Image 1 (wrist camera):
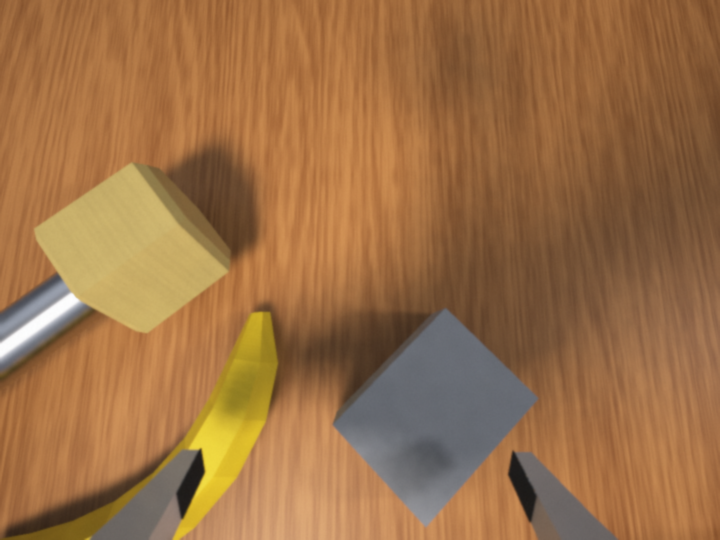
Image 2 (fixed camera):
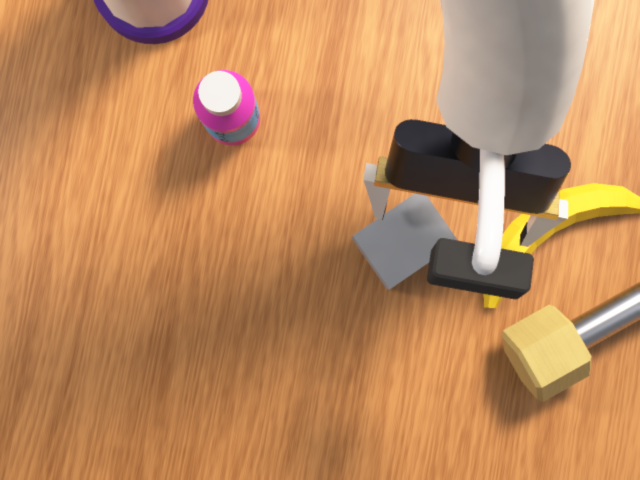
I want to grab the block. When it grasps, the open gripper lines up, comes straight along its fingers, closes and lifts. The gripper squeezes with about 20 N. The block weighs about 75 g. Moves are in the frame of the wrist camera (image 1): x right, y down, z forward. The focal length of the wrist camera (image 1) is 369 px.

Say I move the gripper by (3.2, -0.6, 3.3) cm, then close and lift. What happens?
It's held firmly, and lifts cleanly.
